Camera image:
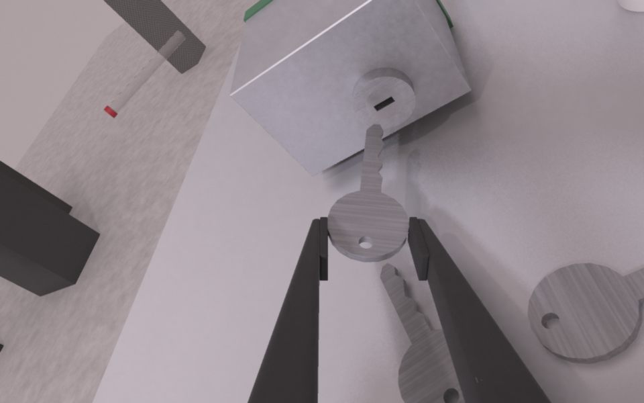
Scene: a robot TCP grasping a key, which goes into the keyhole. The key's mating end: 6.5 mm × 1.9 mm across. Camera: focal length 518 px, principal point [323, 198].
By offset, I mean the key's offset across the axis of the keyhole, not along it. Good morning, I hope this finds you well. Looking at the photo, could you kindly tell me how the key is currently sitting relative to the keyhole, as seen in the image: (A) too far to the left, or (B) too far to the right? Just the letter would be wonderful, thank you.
A
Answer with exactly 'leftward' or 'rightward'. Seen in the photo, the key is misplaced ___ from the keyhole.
leftward
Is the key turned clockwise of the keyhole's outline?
Yes.
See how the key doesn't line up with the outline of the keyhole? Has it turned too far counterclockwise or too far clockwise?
clockwise
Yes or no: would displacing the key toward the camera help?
Yes
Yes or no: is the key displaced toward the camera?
No
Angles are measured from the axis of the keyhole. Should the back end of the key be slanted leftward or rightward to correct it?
It should be slanted rightward.
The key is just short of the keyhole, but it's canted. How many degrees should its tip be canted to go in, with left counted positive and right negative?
+8°
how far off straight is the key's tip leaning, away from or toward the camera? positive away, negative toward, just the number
-5°
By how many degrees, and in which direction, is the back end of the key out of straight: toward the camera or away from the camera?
5°, away from the camera
